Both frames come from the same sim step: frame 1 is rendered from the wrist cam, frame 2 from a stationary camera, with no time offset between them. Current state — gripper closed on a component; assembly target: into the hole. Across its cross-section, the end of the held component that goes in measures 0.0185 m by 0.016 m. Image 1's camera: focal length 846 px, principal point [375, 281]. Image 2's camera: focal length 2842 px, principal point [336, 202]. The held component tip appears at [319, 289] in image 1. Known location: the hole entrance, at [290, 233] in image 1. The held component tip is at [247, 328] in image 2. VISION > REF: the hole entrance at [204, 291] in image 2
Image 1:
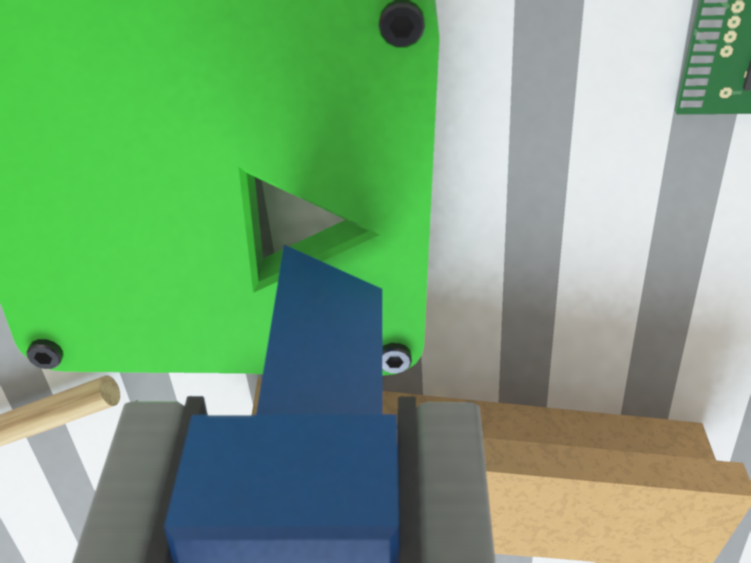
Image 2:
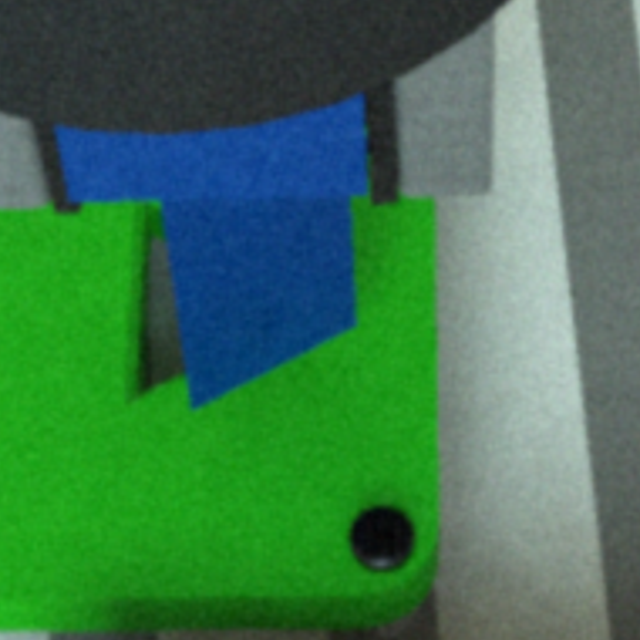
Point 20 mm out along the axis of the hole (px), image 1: [278, 311]
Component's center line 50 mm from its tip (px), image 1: [295, 537]
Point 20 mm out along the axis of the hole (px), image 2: [188, 186]
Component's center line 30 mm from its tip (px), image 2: [228, 154]
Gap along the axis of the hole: 6 mm
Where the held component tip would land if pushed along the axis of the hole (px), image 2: [251, 355]
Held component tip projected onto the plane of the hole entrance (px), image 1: [321, 268]
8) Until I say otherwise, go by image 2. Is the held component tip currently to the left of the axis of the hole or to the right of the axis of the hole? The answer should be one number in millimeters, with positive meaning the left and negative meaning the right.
-4
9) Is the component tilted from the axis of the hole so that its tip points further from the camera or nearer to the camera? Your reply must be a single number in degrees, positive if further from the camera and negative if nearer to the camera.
-1.9
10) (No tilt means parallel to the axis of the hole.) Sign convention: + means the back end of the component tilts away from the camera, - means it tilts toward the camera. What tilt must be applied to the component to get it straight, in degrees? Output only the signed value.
-1.9
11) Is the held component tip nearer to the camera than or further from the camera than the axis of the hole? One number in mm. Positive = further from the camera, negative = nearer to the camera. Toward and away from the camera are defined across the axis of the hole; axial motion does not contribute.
-8
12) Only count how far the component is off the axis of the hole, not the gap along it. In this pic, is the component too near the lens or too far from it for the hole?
Too near
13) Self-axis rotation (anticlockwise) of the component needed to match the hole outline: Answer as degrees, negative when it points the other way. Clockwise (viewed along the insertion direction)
-0.8
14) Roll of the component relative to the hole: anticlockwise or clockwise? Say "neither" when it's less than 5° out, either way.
neither
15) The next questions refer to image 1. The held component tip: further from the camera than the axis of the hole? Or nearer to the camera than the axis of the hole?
Further
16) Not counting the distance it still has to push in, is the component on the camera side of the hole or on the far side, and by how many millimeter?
On the far side, 7 mm.
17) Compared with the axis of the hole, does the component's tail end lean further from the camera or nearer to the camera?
Nearer
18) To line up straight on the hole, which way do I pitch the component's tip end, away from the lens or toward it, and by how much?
Toward the lens, 2.0°
